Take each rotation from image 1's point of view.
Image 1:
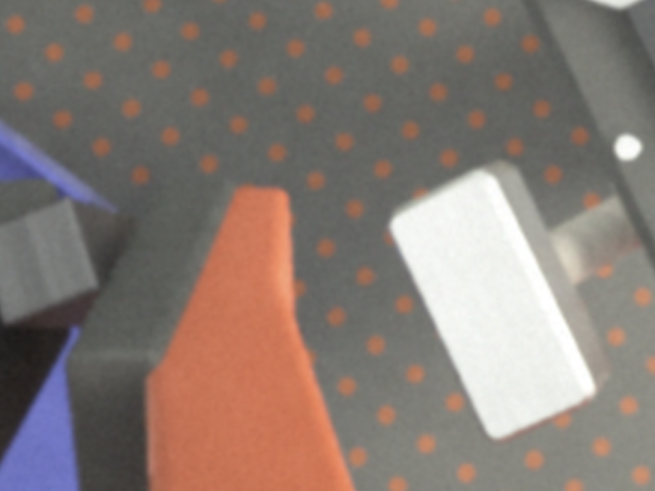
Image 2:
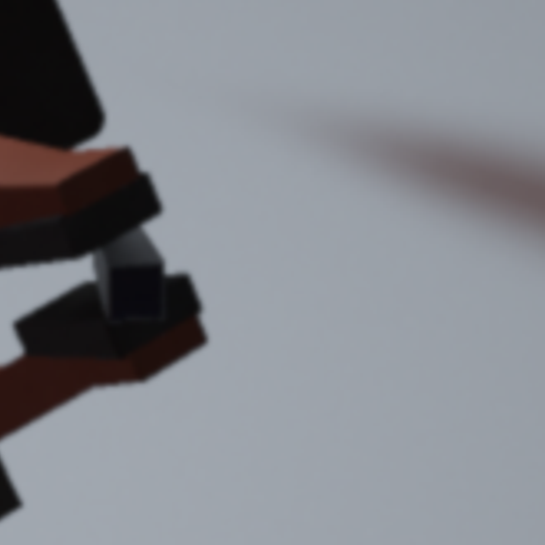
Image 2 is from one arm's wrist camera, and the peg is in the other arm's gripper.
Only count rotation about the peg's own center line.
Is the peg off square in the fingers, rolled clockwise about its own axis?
No
